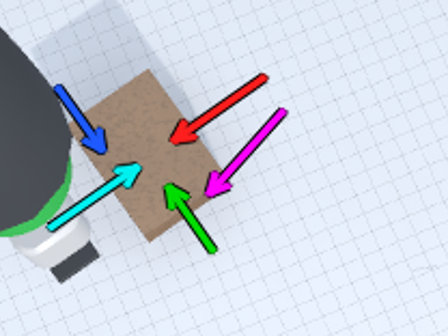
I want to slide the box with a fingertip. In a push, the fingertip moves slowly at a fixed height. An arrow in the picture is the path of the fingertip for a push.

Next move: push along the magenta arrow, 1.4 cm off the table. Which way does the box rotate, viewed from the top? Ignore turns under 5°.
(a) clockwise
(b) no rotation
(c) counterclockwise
a
